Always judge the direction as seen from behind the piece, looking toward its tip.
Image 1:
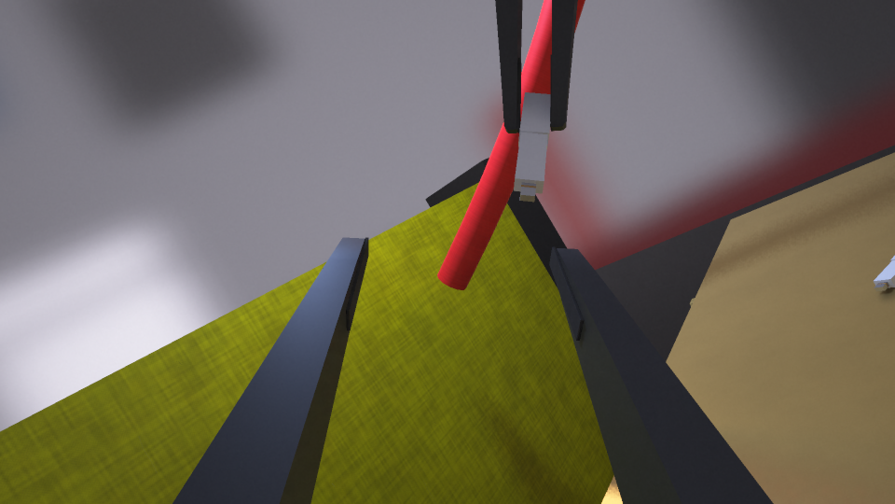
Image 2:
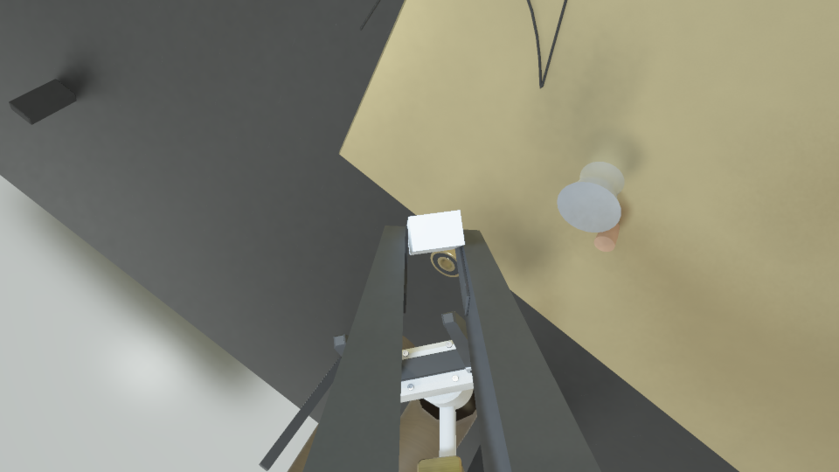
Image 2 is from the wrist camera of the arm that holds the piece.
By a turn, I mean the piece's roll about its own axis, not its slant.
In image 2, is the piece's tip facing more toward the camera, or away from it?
Away
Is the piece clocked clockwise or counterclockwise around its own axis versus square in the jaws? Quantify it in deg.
10° counterclockwise
